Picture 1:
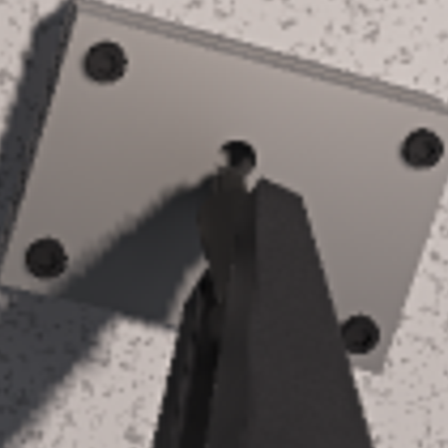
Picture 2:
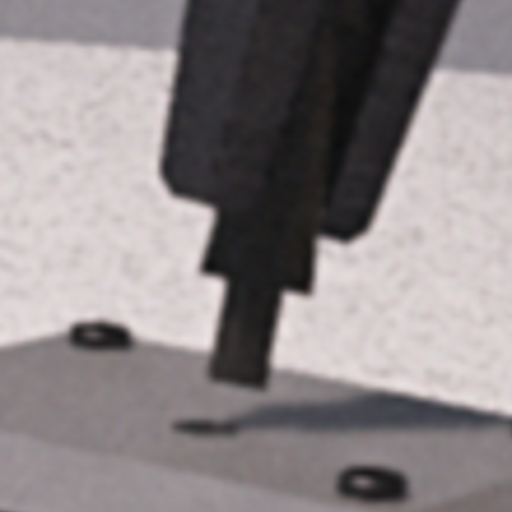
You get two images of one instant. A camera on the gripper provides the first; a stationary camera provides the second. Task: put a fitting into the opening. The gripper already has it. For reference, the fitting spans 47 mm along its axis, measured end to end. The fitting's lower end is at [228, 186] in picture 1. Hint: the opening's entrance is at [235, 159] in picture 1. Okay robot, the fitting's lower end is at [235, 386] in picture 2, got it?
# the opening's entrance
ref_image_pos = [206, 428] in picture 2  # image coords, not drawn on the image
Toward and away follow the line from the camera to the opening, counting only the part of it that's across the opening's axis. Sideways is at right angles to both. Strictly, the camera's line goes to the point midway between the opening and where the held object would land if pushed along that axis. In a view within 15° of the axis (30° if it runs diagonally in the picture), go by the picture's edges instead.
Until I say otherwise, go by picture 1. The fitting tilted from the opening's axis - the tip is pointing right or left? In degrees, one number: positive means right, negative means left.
+10.1

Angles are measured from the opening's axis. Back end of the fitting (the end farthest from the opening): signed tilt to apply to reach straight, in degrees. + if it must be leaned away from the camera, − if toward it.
-10.8°

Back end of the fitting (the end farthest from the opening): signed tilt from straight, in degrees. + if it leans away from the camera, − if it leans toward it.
10.8°

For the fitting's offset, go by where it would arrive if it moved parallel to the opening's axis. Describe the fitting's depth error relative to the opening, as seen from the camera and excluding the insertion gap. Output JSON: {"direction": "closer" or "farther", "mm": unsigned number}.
{"direction": "farther", "mm": 1.8}
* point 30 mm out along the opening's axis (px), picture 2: [226, 82]
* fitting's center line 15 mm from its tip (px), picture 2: [269, 216]
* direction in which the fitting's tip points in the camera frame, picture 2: [-0.20, 0.98, 0.05]
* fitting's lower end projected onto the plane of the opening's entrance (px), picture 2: [233, 423]
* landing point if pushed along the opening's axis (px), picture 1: [225, 179]
